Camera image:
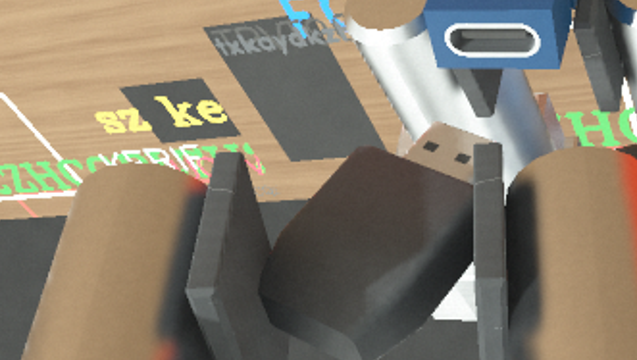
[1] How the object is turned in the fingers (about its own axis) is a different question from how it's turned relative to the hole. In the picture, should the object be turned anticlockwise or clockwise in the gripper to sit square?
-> clockwise

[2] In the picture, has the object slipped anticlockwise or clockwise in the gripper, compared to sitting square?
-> anticlockwise

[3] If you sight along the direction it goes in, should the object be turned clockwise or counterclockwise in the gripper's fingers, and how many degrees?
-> Clockwise, 8 degrees

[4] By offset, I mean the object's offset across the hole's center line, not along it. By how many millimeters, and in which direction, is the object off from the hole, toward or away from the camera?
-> 1 mm away from the camera

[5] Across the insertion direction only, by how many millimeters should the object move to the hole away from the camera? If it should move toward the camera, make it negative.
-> -1 mm

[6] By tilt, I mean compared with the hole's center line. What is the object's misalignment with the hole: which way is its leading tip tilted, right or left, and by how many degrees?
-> Right, 19 degrees

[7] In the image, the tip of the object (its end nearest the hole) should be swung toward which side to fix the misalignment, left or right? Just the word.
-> left

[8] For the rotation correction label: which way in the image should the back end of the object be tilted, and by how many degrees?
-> Right, 19°

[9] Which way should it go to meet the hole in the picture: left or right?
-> Left

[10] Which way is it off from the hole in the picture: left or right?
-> Right

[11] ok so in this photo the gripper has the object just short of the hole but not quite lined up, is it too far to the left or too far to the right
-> too far to the right

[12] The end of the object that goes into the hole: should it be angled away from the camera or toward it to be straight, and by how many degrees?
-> Away from the camera, 10°

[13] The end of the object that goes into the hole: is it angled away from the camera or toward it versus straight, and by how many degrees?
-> Toward the camera, 10°

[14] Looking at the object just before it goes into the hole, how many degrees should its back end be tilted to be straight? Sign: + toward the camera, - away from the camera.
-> +10°
